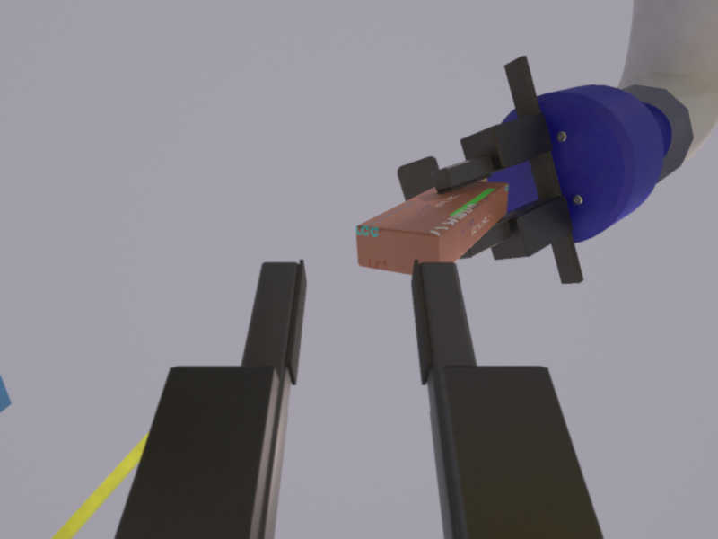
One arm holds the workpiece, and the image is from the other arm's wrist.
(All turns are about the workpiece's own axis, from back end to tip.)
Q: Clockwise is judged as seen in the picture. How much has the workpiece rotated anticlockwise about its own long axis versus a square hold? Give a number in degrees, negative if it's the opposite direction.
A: -20

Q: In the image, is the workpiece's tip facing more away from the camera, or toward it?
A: Toward

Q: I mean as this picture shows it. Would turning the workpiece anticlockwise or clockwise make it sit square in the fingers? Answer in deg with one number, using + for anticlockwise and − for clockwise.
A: 20
